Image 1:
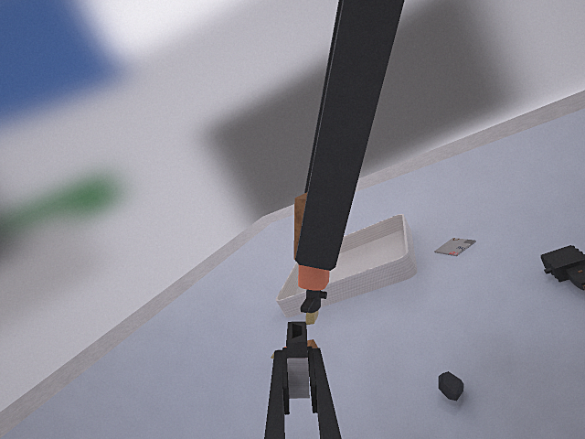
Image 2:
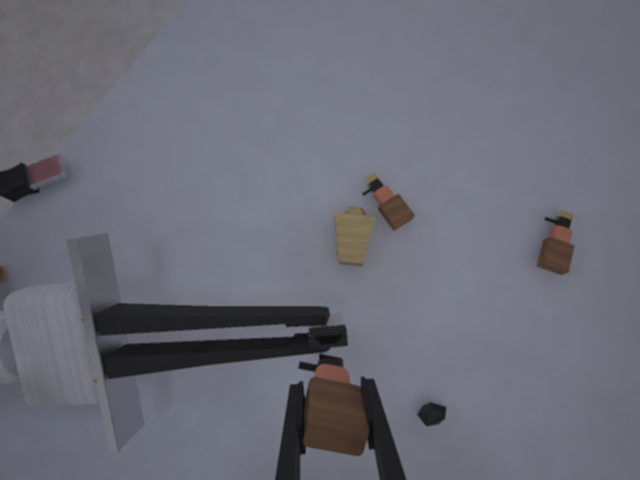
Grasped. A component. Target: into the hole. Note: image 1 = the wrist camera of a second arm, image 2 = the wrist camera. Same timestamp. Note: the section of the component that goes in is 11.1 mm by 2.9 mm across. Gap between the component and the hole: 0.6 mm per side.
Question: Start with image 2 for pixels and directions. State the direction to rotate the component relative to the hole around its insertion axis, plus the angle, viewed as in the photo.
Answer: counterclockwise, 16°

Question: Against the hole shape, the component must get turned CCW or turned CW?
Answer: CCW

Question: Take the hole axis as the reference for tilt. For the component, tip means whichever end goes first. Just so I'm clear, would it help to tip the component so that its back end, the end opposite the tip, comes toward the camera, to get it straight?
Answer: Yes

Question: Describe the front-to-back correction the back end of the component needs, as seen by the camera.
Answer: Leaning toward the camera

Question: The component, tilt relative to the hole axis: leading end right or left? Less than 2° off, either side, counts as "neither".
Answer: right

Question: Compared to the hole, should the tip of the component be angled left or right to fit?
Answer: Left.

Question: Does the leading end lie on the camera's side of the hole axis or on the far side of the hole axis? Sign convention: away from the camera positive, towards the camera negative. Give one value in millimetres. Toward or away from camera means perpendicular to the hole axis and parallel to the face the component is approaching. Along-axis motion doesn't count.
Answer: 6.6

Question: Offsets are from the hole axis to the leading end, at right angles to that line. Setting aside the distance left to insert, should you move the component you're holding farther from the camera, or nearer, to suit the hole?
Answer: Nearer
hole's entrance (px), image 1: (296, 330)
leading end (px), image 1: (312, 319)
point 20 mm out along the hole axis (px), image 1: (294, 283)
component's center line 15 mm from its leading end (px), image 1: (313, 284)
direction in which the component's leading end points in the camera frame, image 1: [-0.01, 0.98, 0.20]
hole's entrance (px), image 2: (328, 339)
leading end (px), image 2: (330, 358)
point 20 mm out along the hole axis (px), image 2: (333, 359)
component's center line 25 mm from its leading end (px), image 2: (332, 390)
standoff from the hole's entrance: 4.5 mm
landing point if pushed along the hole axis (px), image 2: (329, 353)
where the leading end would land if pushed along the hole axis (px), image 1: (313, 330)

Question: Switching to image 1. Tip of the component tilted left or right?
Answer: Left

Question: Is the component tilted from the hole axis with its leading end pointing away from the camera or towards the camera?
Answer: away
